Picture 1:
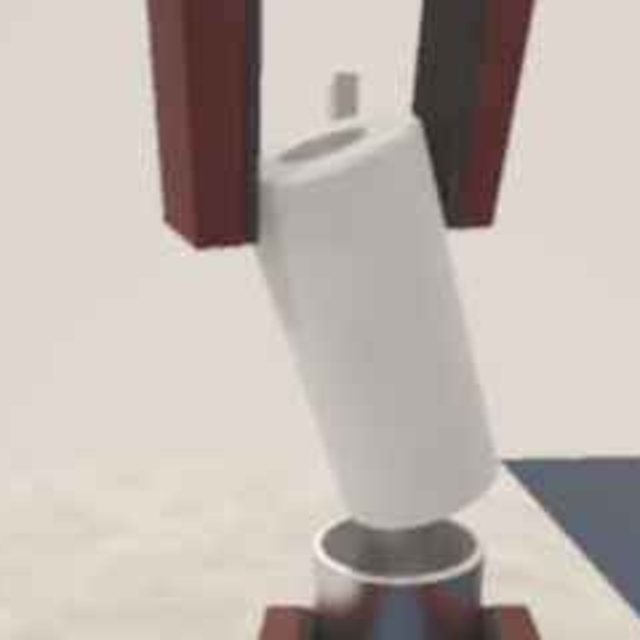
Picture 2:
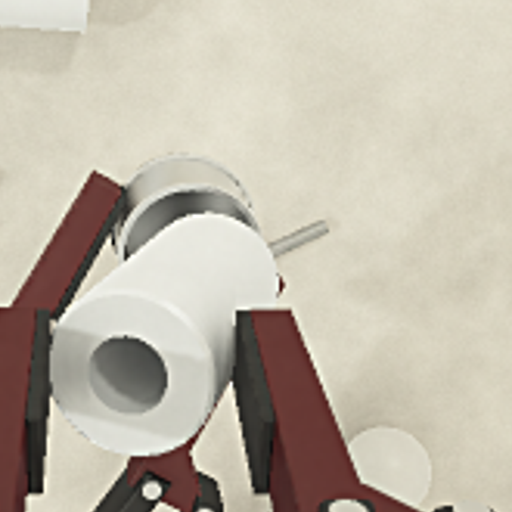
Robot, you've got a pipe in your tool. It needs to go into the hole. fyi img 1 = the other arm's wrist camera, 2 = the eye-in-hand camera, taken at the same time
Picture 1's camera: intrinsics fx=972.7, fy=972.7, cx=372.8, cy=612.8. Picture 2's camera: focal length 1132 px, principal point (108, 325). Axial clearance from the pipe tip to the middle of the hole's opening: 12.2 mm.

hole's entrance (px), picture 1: (398, 542)
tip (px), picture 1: (419, 481)
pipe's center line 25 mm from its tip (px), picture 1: (382, 354)
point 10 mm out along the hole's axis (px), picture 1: (399, 491)
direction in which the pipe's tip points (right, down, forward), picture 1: [0.27, 0.76, 0.59]
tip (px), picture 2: (209, 281)
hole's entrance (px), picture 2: (191, 256)
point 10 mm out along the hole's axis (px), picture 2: (194, 268)
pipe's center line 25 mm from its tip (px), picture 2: (179, 316)
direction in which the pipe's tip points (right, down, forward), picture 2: [0.31, -0.30, 0.90]
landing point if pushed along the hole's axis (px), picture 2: (205, 265)
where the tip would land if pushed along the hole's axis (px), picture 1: (418, 542)

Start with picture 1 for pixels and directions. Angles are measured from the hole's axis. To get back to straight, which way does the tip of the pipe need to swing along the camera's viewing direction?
Toward the camera

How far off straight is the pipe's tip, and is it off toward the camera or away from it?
10°, away from the camera

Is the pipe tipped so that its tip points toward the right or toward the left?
Its tip points toward the right.

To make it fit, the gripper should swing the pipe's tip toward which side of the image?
Left

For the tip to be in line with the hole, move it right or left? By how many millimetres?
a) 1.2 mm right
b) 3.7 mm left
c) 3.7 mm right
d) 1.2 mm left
b

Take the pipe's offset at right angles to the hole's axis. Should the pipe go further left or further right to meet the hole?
left

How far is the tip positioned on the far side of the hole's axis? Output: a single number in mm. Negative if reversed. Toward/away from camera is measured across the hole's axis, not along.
-0.2

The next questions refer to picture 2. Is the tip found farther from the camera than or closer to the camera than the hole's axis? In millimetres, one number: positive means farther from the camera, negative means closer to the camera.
2.9

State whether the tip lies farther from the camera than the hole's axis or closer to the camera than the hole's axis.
farther
